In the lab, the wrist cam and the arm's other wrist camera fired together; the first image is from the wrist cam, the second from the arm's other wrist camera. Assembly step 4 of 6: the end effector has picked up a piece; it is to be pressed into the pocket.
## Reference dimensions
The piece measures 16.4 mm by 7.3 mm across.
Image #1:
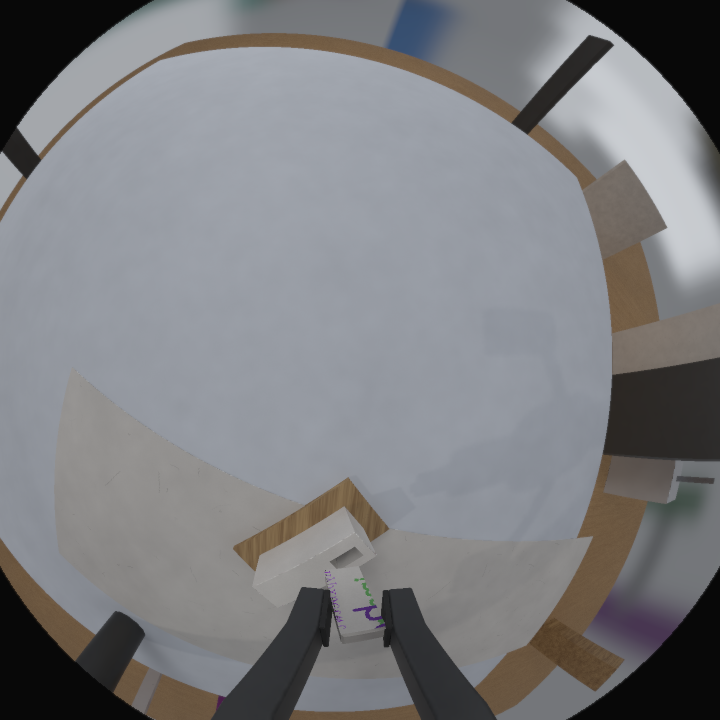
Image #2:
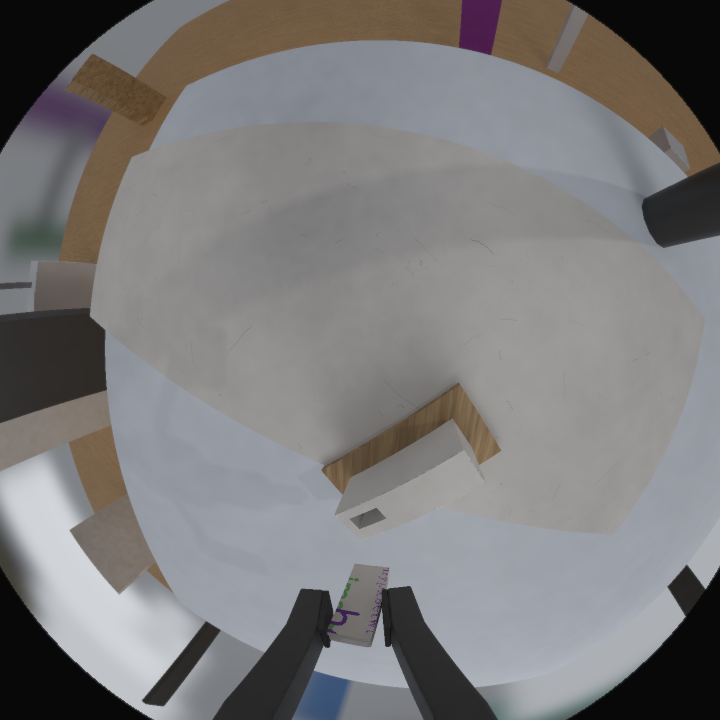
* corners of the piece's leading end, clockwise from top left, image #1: (325, 570), (356, 566), (356, 573), (326, 577)
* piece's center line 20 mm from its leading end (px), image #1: (350, 600)
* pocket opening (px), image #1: (346, 558)
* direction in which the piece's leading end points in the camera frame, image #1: [-0.25, 0.07, 0.97]

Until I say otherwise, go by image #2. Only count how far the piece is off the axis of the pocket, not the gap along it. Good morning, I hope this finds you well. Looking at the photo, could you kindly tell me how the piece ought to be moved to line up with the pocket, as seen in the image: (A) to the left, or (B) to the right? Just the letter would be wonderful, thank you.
A
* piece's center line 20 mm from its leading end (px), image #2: (362, 600)
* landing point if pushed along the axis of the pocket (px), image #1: (334, 545)

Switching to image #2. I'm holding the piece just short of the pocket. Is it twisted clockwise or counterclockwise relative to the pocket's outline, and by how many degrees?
Clockwise, 33 degrees.

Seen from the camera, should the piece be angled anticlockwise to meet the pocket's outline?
Yes
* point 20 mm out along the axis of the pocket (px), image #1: (352, 578)

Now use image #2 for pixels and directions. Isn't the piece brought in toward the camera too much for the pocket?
No

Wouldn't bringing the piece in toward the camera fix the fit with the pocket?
Yes

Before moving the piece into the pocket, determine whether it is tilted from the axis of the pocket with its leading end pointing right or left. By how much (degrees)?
right, 3 degrees
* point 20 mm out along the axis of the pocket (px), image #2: (360, 545)
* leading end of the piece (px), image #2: (372, 568)
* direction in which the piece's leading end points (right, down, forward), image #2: [0.24, -0.09, 0.97]
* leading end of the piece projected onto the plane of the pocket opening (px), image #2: (380, 532)
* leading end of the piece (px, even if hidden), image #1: (341, 572)
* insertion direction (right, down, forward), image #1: [-0.21, 0.14, 0.97]
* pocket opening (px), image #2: (367, 518)

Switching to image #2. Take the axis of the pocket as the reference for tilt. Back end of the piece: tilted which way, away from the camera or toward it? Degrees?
Toward the camera, 3°

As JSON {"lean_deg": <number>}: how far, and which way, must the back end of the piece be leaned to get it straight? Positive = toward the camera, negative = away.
{"lean_deg": -3}

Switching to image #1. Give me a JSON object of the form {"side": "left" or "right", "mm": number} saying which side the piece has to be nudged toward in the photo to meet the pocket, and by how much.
{"side": "right", "mm": 4.6}

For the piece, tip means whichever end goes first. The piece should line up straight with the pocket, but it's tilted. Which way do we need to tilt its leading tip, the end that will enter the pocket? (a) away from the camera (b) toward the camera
a

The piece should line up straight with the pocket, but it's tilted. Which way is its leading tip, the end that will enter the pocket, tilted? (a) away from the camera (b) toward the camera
b
